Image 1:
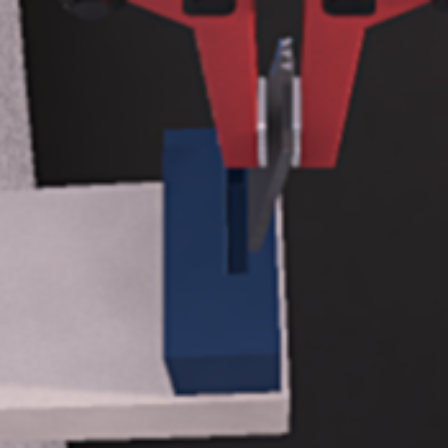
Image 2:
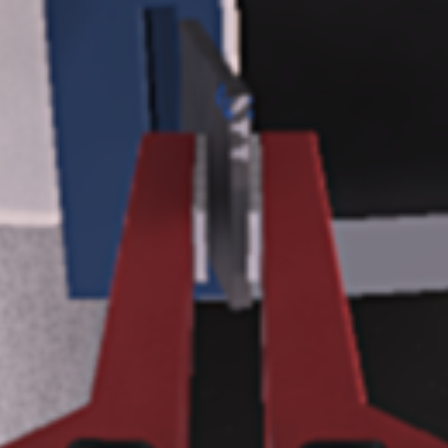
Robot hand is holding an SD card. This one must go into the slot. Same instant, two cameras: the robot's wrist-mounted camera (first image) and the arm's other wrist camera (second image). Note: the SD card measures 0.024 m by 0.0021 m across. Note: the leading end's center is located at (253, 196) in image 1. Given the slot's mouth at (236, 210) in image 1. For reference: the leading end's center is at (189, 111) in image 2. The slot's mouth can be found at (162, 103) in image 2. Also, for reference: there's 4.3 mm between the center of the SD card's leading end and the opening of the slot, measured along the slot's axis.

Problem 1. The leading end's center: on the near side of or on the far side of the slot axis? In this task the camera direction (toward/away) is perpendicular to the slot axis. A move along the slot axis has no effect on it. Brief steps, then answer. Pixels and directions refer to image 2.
Image 2: leading end at (189, 111), slot at (162, 103)
Image 1: leading end at (253, 196), slot at (236, 210)
Let g be the gap along the axis, d the offset away from image 2's camera, and s the offset to the right in image 2
s ≈ 3.4 mm
In image 2 it looks 0.6 mm out along the axis: 0.4 g + 0.92 d - 0.02 s = 0.6
In image 1 it looks 2.4 mm out along the axis: 0.45 g - 0.88 d - 0.16 s = 2.4
Solving: g = 4.3 mm, d = -1.1 mm
Answer: Near side

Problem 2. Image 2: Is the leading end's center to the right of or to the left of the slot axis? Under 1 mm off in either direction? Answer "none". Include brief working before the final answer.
Leading end at (189, 111), slot at (162, 103)
Gap along the axis ≈ 4.3 mm
Pushed straight in, it lands at (190, 98)
Its miss has a component of 27.0 px right
Scale that way ≈ 7.92 px/mm
Offset = 27.0 / 7.92 = 3.4 mm
Answer: Right

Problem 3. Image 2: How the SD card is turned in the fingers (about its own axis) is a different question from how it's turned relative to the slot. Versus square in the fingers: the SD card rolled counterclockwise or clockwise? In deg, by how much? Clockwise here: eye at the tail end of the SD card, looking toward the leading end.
Counterclockwise, 1 deg

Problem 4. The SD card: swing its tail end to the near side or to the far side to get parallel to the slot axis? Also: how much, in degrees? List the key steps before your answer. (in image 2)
Leading end at (189, 111)
30 mm back along its center line: (237, 197)
If it were straight, that would be at (181, 226)
The difference has a component of 29.6 px to the near side
At about 8.36 px/mm, that's 29.6 / 8.36 = 3.5 mm
Its tail end leans asin(3.5 / 30) = 7° that way, so its leading end points to the far side
Answer: Far side, 7 deg

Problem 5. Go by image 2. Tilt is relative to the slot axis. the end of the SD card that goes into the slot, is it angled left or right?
left

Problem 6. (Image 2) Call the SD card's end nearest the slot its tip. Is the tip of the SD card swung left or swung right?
It's swung left.
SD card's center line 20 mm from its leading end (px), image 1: (273, 134)
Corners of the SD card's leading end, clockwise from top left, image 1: (248, 144), (259, 145), (259, 251), (248, 250)
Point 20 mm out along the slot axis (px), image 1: (232, 159)
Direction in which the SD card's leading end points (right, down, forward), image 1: [-0.19, 0.42, 0.89]
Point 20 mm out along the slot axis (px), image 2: (154, 172)
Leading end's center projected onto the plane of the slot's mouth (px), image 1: (254, 206)

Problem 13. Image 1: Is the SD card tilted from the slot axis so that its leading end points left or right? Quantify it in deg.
Left, 11 deg

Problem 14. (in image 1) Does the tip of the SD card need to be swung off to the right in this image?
Yes.

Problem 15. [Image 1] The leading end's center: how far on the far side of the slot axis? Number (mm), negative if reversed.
0.5

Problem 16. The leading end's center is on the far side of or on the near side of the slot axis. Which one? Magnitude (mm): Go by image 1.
Far side, 0.5 mm
